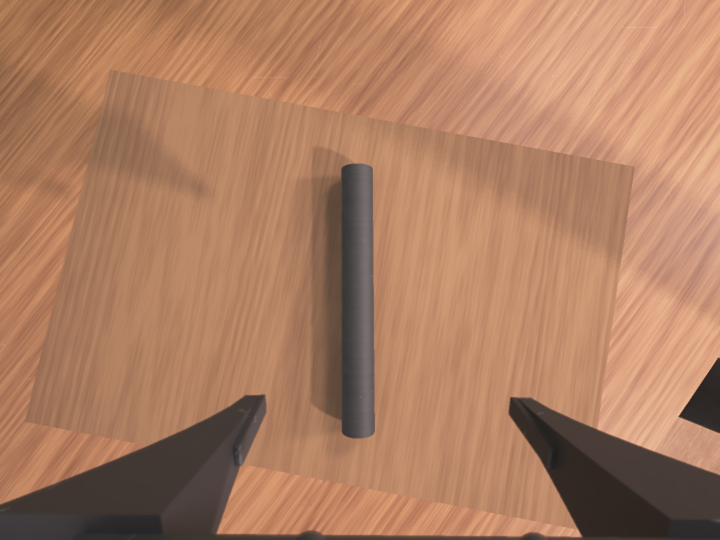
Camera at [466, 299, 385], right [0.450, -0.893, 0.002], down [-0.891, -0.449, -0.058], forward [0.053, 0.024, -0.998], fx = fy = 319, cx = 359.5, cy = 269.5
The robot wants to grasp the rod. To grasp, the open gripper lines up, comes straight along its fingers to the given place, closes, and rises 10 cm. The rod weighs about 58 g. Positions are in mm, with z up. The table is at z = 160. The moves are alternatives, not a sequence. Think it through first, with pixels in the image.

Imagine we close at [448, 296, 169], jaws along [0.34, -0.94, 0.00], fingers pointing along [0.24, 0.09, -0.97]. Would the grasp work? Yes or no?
Open fingertips: [291, 307] and [411, 321]
Their height above the table: 9 mm
Way in: clear.
The fingers overlap it by 14 mm from their tips.
Width at the pads: 22 mm
Once gripped, the pads press on it about 5° from head-on.
Weight: about 58 g
Center of mass: [357, 297]
The pads can hold that.
Answer: Yes

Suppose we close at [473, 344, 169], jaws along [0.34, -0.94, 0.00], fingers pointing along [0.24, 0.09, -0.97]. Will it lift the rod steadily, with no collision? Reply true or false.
Open fingertips: [246, 242] and [365, 256]
Their height above the table: 9 mm
Way in: a finger hits the rod at [365, 263].
Answer: false

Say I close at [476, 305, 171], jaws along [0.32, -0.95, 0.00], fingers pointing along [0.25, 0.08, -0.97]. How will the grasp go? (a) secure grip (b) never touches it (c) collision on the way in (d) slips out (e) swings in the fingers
Open fingertips: [298, 262] and [418, 279]
Their height above the table: 11 mm
Way in: clear.
The fingers overlap it by 12 mm from their tips.
Width at the pads: 22 mm
Once gripped, the pads press on it about 10° from head-on.
Weight: about 58 g
Center of mass: [357, 297]
The pads can hold that.
Answer: a

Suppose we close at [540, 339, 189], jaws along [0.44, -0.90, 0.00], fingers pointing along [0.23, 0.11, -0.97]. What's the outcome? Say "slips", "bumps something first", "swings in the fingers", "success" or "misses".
Open fingertips: [290, 154] and [420, 156]
Their height above the table: 29 mm
Way in: clear.
Between the pads: nothing. They close 26 mm to the side of it.
Answer: misses
